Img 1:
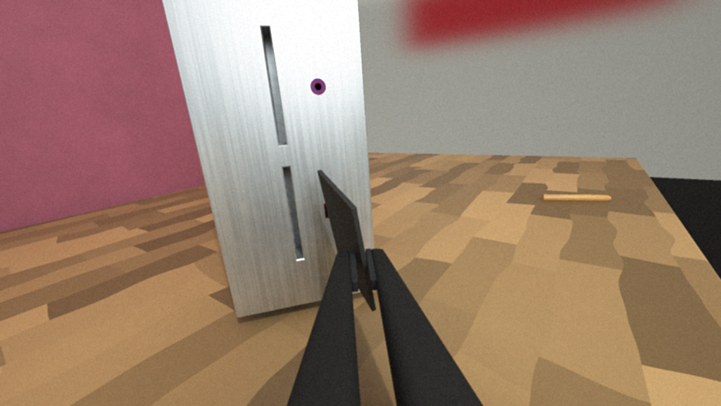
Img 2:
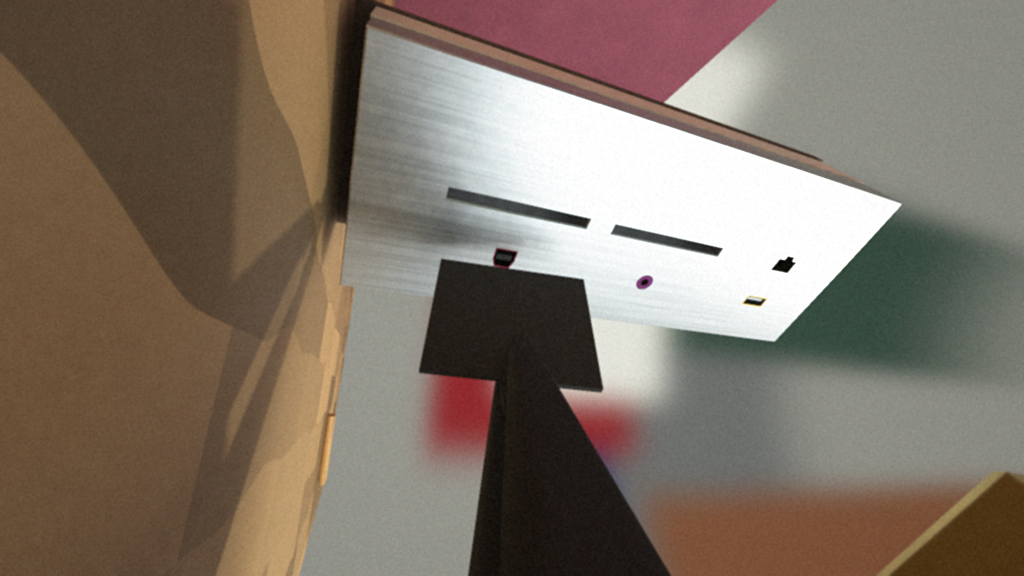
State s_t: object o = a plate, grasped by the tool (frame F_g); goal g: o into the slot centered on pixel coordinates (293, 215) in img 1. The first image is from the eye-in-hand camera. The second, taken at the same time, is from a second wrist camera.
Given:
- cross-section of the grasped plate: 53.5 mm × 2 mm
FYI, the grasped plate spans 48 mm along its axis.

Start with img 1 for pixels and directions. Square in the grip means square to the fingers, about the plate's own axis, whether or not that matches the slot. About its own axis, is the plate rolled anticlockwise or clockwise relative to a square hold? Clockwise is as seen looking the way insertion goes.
anticlockwise
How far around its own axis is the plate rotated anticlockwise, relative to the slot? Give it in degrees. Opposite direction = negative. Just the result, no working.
8
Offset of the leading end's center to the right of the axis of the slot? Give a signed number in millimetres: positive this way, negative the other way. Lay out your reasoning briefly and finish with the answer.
Leading end at [330, 215], slot at [293, 215]
Gap along the axis ≈ 11.5 mm
Pushed straight in, it lands at [327, 209]
Its miss has a component of 34.2 px to the right
Scale that way ≈ 1.77 px/mm
Offset = 34.2 / 1.77 = 19.3 mm
=> 19.3
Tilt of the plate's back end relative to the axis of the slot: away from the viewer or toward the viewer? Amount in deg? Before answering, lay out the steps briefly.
Leading end at [330, 215]
30 mm back along its center line: [349, 243]
If it were straight, that would be at [339, 236]
The difference has a component of 10.0 px away from the viewer
At about 2.03 px/mm, that's 10.0 / 2.03 = 4.9 mm
Its back end leans asin(4.9 / 30) = 9° that way, so its leading end points toward the viewer
=> away, 9 degrees
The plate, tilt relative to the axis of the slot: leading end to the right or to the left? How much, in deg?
left, 8 degrees
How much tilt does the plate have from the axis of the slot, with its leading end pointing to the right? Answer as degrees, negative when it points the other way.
-8
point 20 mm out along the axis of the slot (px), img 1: [294, 227]
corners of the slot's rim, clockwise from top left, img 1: [282, 167], [290, 166], [303, 258], [296, 259]
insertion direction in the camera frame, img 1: [-0.24, -0.27, 0.93]
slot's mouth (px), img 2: [522, 209]
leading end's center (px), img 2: [513, 270]
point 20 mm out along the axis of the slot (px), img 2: [534, 237]
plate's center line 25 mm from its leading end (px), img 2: [513, 321]
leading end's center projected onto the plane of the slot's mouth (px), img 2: [507, 253]
